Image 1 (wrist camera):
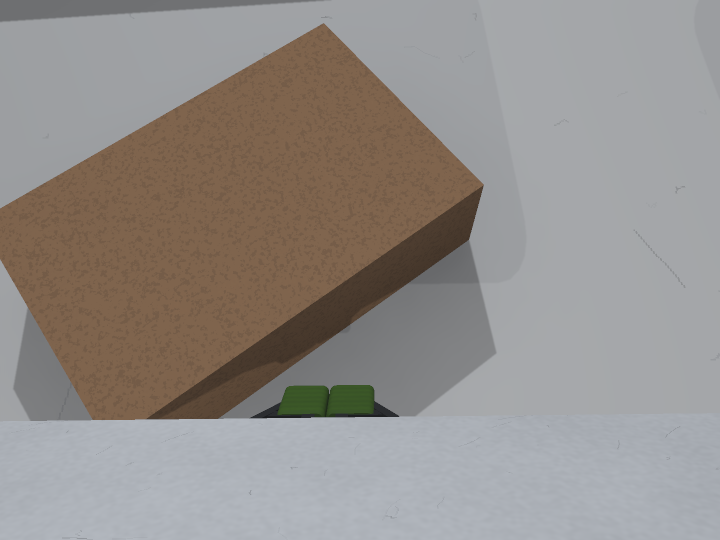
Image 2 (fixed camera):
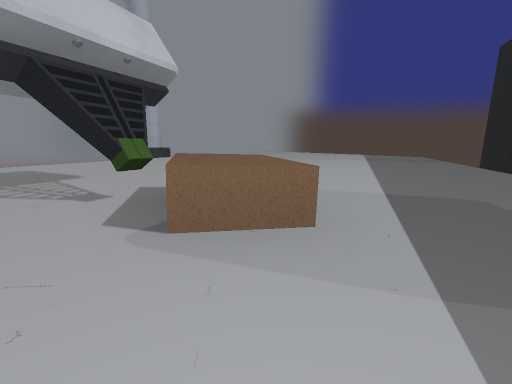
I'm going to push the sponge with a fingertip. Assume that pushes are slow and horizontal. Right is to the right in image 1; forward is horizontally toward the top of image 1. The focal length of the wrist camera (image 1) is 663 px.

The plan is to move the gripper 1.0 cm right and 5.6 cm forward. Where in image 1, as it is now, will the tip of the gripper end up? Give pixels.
[373, 200]

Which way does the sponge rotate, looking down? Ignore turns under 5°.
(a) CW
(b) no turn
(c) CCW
c
